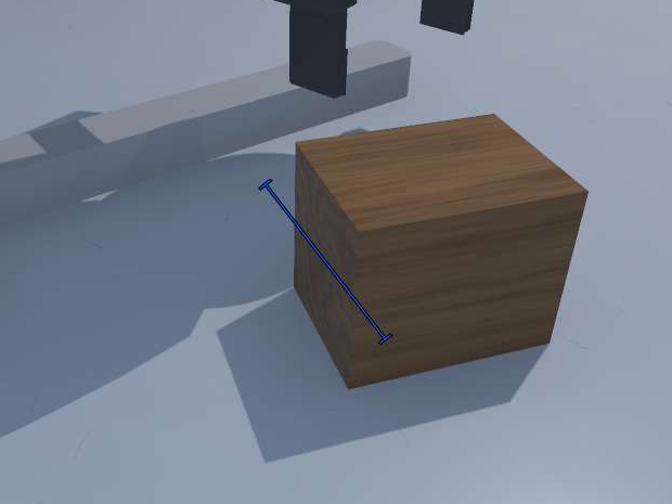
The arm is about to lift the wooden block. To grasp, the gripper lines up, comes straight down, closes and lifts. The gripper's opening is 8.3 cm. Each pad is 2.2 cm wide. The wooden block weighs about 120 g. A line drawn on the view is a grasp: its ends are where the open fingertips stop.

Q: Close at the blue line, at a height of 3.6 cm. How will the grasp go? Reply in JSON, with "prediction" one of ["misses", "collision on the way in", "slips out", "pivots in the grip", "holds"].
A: {"prediction": "holds"}
